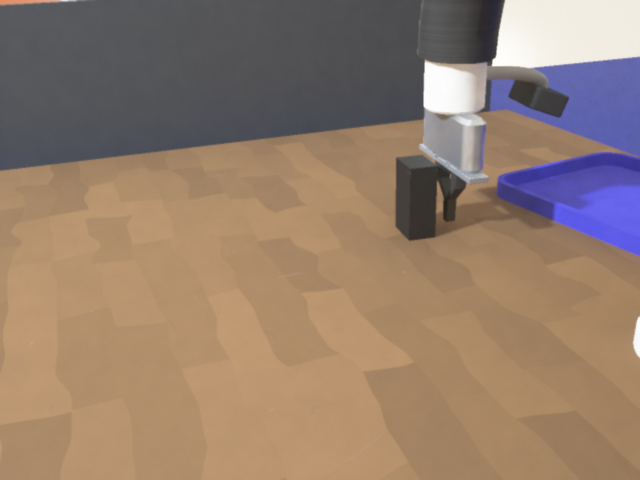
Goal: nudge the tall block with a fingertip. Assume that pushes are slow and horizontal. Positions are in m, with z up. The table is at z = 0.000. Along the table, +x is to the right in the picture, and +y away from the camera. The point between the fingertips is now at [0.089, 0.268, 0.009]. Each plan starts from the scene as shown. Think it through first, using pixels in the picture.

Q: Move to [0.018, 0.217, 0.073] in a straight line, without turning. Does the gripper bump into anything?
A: Path of the gripper's tip: [449, 219] to [387, 179]
Height above the table: 0.009 m to 0.073 m
After 0.022 m, a finger hits the tall block at [425, 157].
Answer: Yes

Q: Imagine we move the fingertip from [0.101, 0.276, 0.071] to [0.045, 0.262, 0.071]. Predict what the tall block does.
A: Center of mass: [415, 197]
Path: [461, 161] to [410, 167]
The push is 0.071 m up, and the edge of the base is 0.015 m past the center of mass.
Tipping takes table friction over about 0.2, and most tables have more.
Answer: It starts to tip over.
